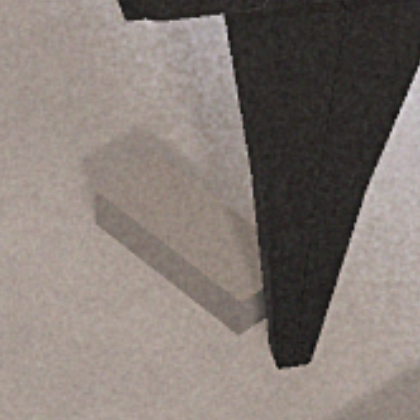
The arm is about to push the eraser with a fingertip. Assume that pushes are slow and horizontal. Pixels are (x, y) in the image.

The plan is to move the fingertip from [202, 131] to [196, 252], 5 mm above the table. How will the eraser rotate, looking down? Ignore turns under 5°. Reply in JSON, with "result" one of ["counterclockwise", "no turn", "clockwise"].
{"result": "counterclockwise"}
